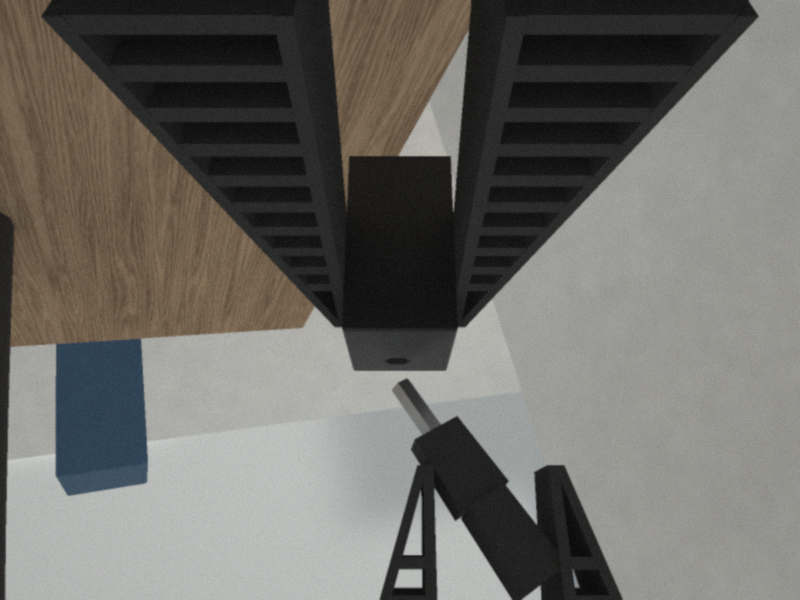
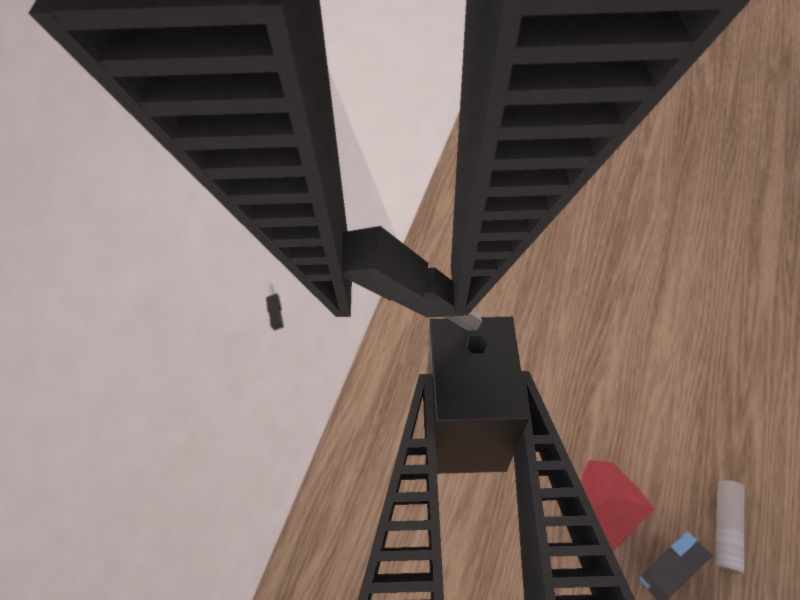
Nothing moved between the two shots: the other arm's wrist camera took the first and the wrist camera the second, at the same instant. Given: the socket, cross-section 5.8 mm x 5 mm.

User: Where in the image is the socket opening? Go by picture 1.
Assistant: (397, 361)

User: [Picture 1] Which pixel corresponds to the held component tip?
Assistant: (400, 385)

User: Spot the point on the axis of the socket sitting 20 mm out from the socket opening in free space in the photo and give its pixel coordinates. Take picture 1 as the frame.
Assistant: (397, 456)

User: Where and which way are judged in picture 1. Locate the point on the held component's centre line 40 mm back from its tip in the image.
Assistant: (516, 550)

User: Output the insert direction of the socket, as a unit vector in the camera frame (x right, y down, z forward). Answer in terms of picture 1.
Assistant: [0.00, -0.92, 0.38]

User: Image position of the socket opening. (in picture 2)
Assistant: (476, 344)

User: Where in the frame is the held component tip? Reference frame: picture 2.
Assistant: (473, 322)

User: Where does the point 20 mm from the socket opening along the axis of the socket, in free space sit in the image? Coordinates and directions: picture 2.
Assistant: (484, 299)

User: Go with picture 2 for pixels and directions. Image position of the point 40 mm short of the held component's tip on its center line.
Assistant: (378, 263)

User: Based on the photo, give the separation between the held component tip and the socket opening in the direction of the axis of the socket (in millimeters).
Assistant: 4 mm

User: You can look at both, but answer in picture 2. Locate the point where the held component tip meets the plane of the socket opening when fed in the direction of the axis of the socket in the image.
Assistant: (472, 331)

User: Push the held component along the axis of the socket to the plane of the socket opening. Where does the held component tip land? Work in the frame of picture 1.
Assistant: (400, 366)

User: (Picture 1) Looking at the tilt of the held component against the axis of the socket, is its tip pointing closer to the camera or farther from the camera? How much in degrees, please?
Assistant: Farther, 11 degrees

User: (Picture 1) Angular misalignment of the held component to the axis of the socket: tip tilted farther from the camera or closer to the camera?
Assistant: Farther

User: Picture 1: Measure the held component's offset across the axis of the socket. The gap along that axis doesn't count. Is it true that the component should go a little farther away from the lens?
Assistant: No

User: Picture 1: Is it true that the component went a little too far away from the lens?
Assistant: Yes

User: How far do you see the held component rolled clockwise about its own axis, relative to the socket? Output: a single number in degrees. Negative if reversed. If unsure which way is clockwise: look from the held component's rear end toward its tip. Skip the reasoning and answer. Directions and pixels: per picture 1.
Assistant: 14

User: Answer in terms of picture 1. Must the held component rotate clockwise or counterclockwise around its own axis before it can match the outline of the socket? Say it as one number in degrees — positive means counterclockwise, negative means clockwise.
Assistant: 14

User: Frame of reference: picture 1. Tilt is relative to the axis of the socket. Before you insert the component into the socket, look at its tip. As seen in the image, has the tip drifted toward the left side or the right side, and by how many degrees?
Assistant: The left side, 33 degrees
